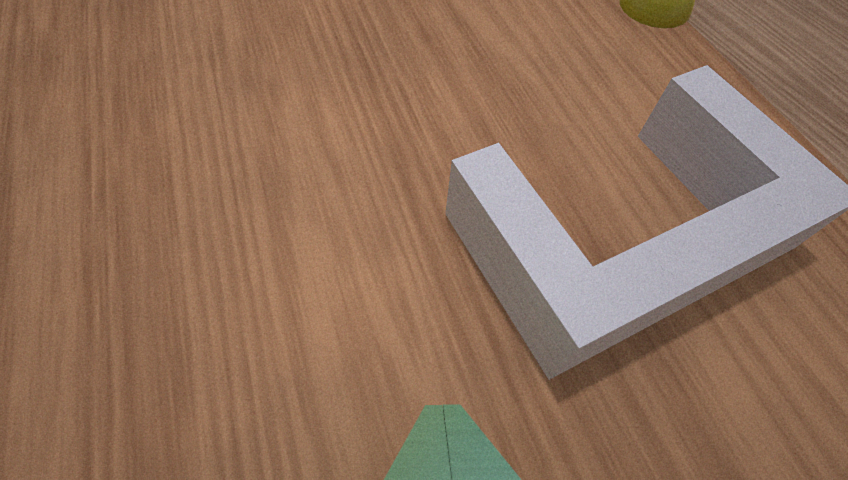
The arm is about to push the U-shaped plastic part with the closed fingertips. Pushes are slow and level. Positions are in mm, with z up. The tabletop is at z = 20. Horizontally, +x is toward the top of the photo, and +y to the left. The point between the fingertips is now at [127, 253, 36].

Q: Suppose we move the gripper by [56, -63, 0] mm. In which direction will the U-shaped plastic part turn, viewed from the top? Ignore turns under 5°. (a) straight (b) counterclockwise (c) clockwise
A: a

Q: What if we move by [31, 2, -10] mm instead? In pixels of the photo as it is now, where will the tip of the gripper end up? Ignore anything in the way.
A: [432, 331]
